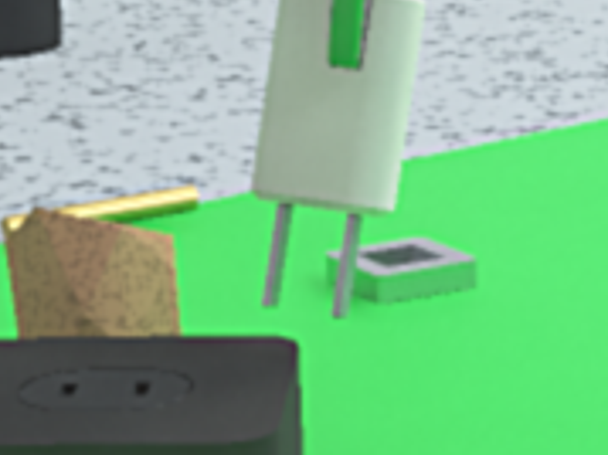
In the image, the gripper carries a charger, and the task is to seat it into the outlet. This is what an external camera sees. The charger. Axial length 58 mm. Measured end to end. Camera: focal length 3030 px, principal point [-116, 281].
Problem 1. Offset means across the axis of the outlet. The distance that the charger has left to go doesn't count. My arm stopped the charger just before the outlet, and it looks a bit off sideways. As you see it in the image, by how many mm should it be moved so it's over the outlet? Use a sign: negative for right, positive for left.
+35 mm
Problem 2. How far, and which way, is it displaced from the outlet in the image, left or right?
35 mm right
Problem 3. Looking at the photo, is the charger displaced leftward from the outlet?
No
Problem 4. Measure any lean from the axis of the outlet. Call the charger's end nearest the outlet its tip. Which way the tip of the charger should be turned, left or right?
It should be turned to the right.
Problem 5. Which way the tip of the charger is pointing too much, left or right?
It points too much to the left.
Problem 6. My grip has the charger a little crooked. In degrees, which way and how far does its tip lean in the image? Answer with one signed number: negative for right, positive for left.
11°
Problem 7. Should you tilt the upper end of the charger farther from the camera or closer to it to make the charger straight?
closer
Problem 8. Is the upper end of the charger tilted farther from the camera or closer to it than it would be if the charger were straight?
farther
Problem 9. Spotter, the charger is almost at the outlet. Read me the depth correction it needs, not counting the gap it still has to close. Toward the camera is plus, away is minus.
+16 mm
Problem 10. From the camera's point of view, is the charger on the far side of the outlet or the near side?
The far side
